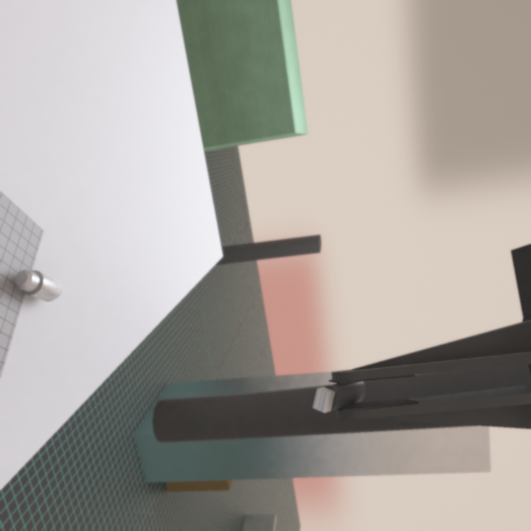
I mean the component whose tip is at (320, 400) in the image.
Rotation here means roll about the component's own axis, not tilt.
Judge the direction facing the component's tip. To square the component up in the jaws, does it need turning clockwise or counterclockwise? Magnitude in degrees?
counterclockwise, 21.0°

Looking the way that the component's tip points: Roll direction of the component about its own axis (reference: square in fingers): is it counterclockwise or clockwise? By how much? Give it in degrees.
counterclockwise, 21.0°

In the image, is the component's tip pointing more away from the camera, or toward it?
toward

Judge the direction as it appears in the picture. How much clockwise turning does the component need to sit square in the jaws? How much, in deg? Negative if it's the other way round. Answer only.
-21.0
